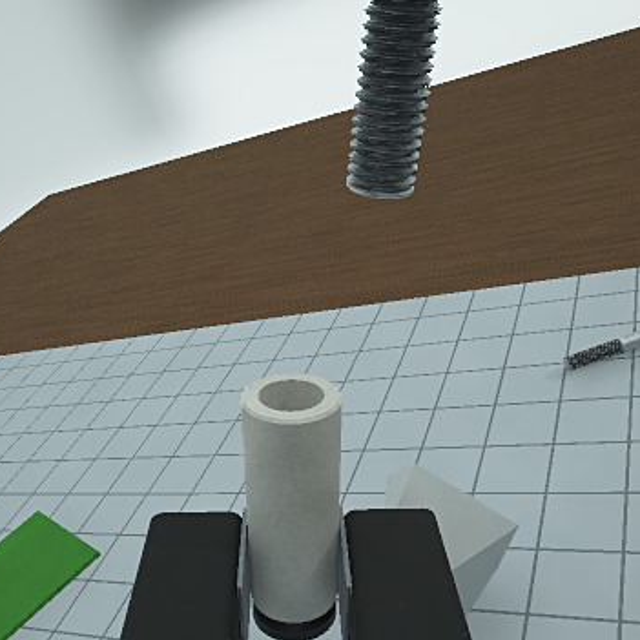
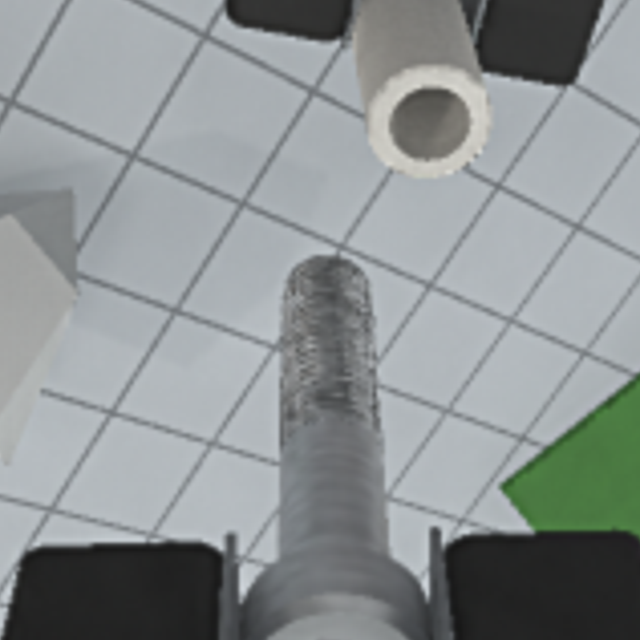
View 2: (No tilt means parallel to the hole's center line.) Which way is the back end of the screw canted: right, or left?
It's canted left.

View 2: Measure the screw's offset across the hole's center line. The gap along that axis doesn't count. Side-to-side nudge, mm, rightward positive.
12 mm

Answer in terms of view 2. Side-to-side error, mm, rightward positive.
-12 mm

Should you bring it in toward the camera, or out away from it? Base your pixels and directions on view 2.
In toward the camera

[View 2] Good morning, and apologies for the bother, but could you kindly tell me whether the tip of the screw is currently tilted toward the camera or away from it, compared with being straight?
Away

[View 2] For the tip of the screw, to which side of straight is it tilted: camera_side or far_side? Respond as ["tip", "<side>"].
["tip", "far_side"]
